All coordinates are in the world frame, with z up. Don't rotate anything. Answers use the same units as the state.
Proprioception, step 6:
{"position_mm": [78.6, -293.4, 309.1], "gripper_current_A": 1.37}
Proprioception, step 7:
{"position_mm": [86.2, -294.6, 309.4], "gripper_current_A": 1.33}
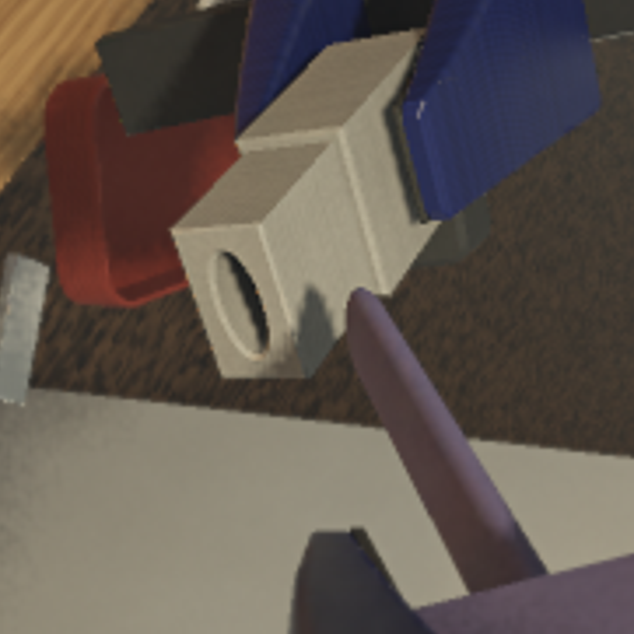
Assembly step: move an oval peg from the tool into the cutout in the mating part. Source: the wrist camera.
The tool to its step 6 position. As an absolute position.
[78.6, -293.4, 309.1]
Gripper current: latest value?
1.33 A
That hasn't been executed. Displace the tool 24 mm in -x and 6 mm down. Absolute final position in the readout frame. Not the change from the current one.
[62.2, -294.6, 303.4]
